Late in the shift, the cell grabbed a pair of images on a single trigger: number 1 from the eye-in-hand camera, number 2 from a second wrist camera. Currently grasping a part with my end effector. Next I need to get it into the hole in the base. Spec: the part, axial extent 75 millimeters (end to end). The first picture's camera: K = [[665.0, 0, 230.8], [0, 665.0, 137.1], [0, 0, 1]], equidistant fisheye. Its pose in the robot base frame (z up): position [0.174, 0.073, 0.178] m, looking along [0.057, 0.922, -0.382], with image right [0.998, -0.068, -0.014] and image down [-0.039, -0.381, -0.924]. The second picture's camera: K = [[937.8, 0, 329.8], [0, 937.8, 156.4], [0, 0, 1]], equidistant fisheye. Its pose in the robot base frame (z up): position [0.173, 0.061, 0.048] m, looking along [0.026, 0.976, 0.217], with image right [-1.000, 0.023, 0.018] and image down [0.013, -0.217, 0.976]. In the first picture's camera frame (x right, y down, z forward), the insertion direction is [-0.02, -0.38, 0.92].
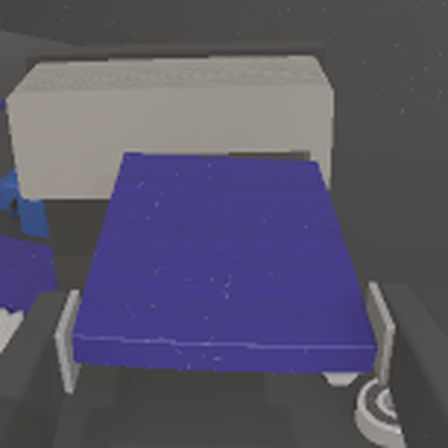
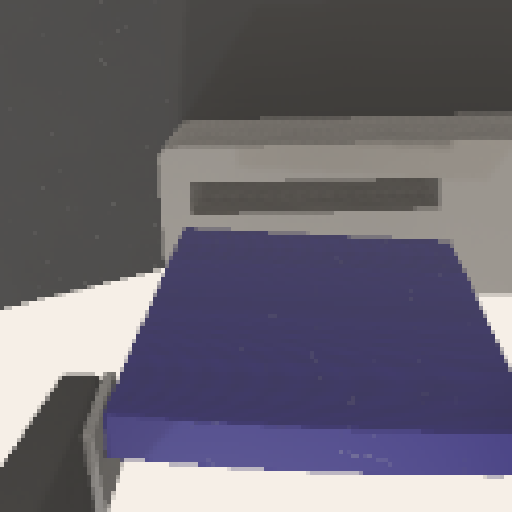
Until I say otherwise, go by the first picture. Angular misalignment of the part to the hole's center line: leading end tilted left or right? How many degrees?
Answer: 0 degrees

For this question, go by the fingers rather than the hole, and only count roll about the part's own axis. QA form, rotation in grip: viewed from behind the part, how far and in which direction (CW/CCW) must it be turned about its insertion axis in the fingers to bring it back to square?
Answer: 4° CCW

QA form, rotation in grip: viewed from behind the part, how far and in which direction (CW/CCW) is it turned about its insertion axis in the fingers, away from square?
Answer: 4° CW

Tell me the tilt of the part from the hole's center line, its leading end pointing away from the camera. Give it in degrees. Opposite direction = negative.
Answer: 0

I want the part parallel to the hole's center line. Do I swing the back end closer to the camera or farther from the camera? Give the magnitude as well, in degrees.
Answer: 0 degrees

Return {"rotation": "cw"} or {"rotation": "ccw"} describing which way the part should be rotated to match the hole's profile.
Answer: {"rotation": "ccw"}

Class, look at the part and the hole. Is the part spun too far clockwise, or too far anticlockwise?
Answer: clockwise

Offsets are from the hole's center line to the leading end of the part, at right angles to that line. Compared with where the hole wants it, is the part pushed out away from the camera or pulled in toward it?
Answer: Pulled in

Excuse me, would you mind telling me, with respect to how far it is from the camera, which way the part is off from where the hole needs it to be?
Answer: Too near the camera
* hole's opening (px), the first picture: (221, 163)
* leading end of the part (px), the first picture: (220, 167)
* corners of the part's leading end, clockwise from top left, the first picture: (124, 151), (317, 161), (314, 182), (124, 173)
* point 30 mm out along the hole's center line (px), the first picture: (222, 214)
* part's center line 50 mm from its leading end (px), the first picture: (223, 274)
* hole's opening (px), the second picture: (314, 196)
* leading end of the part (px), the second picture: (316, 249)
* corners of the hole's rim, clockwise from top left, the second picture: (189, 182), (439, 177), (439, 208), (191, 214)
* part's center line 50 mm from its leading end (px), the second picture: (319, 360)
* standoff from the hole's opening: 16.0 mm
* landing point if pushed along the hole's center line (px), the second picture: (316, 225)
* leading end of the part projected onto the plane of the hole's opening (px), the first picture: (220, 143)
